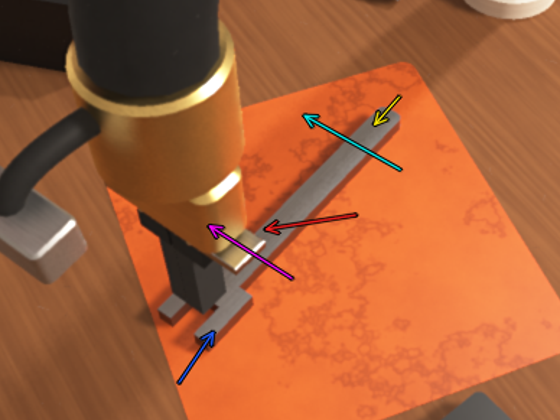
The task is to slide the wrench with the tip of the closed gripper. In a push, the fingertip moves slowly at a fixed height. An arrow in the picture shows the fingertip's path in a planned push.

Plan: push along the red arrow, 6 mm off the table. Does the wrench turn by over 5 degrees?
No
